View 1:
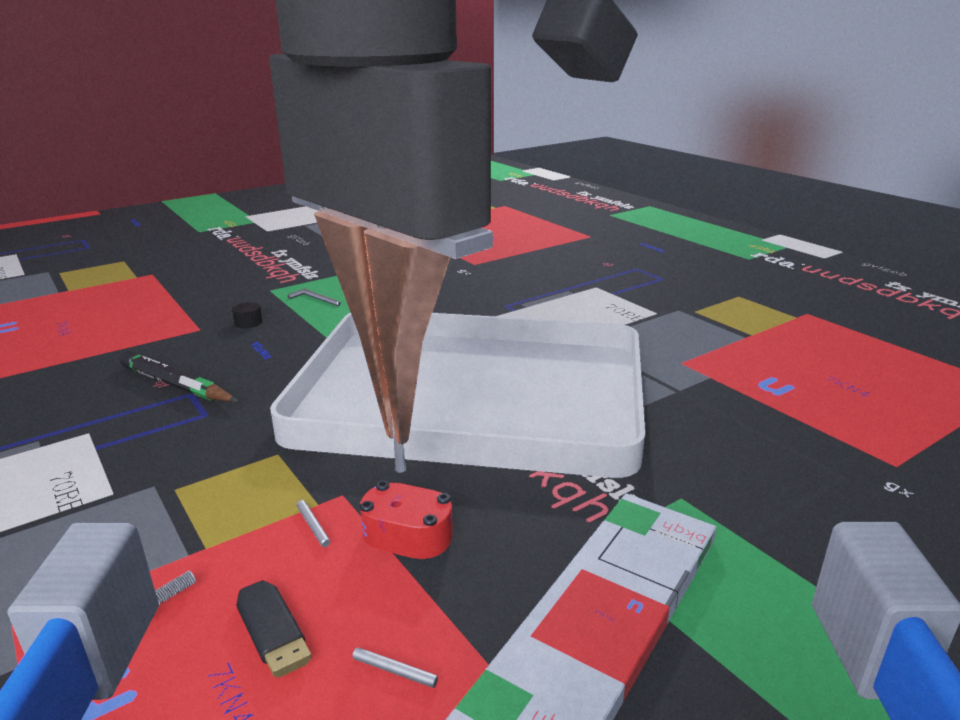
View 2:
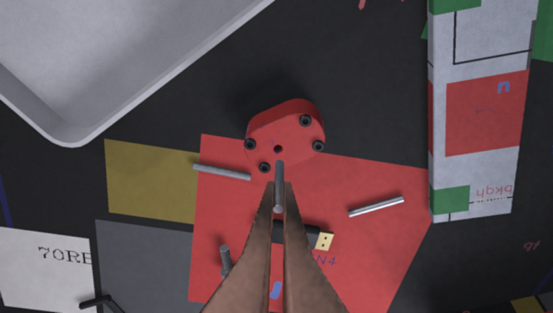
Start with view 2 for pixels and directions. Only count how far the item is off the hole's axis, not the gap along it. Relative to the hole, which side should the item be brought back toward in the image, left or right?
Left
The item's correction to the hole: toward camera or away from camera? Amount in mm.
Away from camera, 3 mm.
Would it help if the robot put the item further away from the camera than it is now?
Yes
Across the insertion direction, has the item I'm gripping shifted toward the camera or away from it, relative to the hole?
It has shifted toward the camera.
